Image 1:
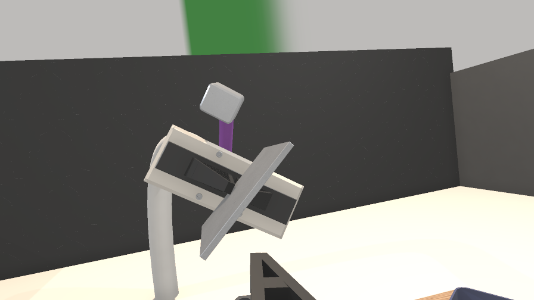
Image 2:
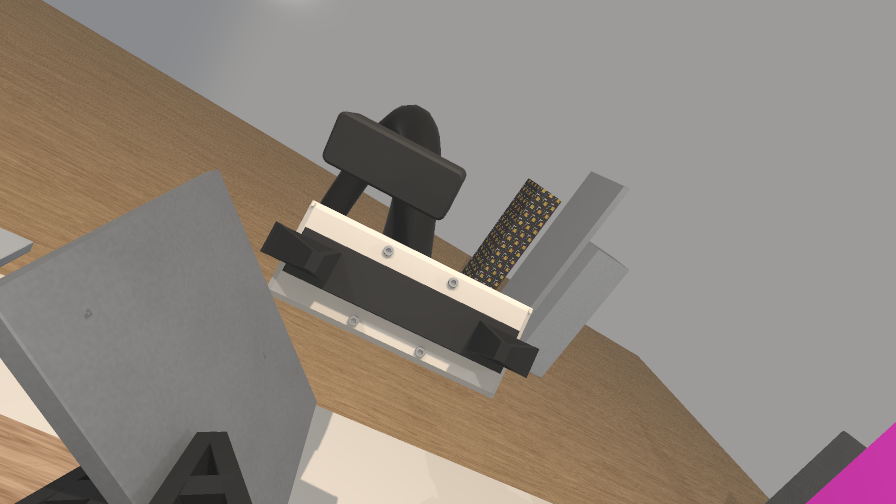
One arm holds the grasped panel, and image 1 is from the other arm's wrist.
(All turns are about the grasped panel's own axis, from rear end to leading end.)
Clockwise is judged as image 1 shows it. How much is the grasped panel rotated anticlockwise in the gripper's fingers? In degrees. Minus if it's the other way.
-13.8
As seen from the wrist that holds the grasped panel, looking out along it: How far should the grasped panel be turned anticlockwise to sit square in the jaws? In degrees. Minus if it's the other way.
-13.8
